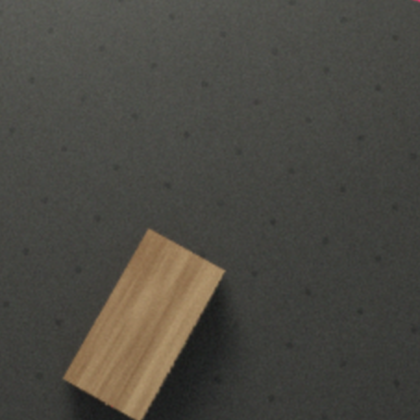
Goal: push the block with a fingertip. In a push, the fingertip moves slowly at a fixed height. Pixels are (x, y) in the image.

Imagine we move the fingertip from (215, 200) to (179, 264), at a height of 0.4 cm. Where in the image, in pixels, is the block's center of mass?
(144, 326)

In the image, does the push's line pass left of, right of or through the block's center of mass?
Through it

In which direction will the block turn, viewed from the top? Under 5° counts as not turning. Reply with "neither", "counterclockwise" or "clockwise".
neither
